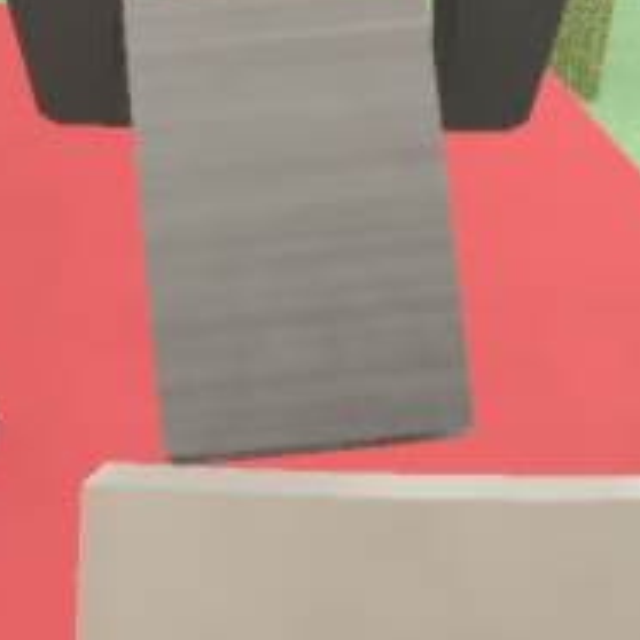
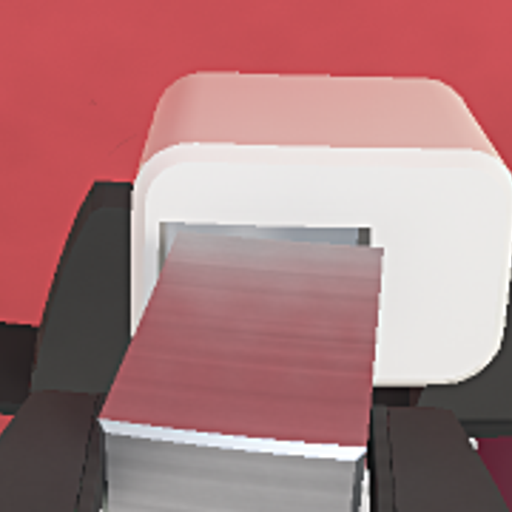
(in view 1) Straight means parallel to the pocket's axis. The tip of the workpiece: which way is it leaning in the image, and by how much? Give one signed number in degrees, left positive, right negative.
-7.9°
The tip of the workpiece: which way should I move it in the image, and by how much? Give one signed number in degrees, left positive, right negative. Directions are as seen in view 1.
7.9°
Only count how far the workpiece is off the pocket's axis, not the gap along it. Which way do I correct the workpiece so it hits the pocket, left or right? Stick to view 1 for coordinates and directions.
left
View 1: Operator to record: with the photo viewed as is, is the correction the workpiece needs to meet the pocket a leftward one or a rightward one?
Leftward
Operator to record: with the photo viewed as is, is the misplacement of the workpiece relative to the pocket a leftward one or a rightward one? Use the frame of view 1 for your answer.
Rightward
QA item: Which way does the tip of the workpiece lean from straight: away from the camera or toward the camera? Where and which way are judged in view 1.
The tip leans 7.3° away from the camera.
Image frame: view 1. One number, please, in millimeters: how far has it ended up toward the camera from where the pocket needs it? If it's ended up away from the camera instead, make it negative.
-1 mm
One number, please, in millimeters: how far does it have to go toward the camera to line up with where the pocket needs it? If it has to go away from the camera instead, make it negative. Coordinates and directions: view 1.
+1 mm
